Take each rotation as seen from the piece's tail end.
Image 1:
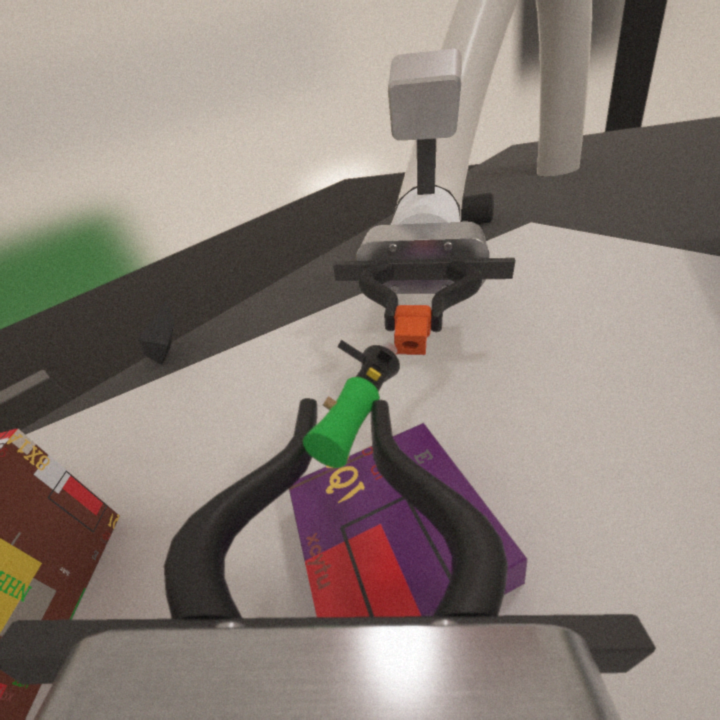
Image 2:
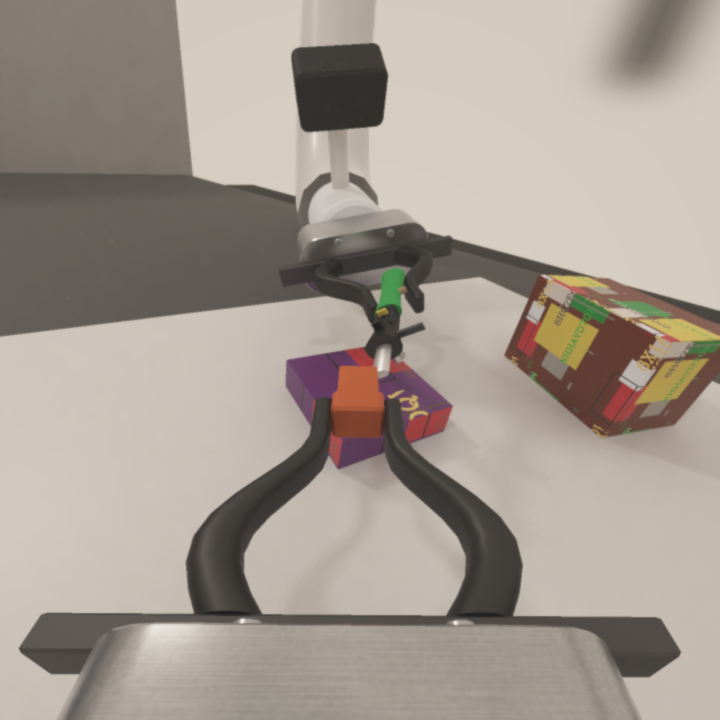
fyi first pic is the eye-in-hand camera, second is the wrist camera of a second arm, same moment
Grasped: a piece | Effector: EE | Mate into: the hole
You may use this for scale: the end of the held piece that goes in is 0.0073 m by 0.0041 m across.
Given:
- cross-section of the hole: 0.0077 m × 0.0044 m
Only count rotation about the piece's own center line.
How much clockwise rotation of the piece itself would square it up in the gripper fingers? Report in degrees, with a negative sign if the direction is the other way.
-25

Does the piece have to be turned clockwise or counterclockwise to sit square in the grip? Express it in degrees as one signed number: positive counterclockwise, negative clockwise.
+25

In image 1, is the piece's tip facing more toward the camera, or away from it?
away
